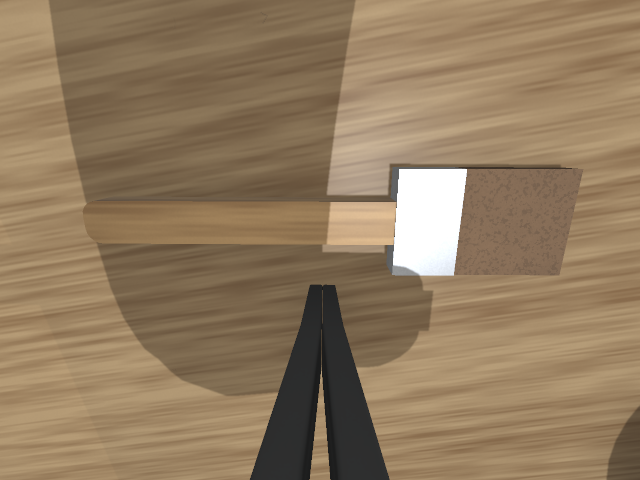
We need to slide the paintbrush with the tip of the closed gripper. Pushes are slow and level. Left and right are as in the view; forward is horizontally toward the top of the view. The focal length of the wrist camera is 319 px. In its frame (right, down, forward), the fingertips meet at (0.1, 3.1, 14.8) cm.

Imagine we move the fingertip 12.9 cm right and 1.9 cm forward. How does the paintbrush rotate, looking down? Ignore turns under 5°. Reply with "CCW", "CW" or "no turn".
no turn

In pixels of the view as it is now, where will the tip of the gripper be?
(615, 269)
